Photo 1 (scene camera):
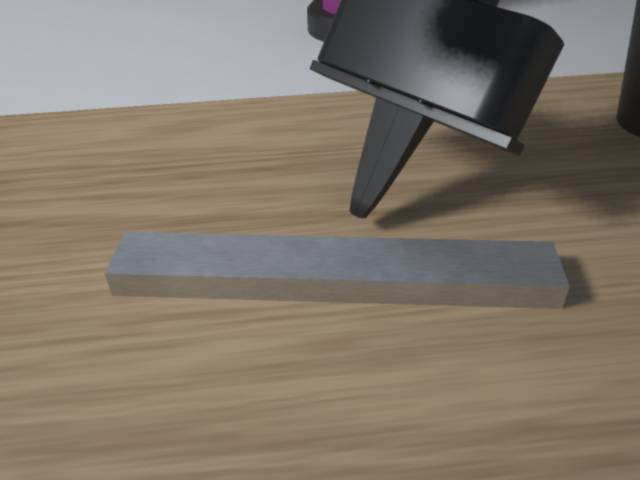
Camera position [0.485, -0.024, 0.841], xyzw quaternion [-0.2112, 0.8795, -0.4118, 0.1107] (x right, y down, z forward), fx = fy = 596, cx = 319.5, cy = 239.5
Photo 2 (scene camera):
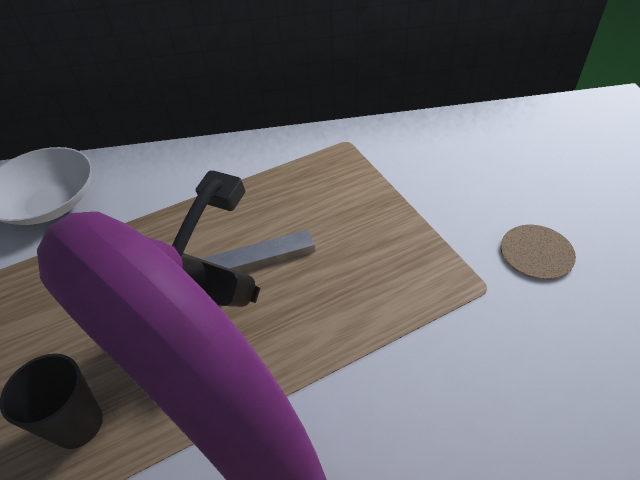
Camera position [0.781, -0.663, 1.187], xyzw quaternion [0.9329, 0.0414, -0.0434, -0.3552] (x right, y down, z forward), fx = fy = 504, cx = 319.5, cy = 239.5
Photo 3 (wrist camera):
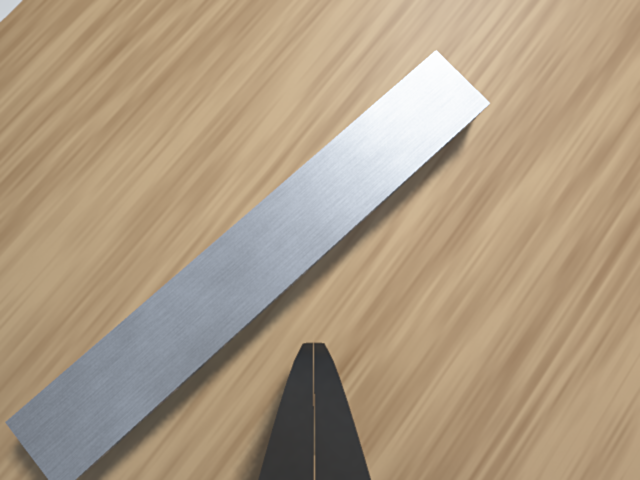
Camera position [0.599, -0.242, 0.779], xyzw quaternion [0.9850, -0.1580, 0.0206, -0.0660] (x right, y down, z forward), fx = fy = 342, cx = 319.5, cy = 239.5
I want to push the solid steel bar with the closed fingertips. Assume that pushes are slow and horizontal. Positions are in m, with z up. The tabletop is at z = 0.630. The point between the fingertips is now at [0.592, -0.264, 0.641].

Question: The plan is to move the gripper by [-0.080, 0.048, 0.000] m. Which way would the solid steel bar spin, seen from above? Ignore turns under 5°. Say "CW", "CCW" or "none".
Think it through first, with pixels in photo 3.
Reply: The push goes from [313, 346] to [83, 294].
In photo 3, it goes mostly left.
The center of mass is at [268, 252].
The push's line passes below the center of mass.
Pushing left, below the center of mass, turns it clockwise.
Answer: CW
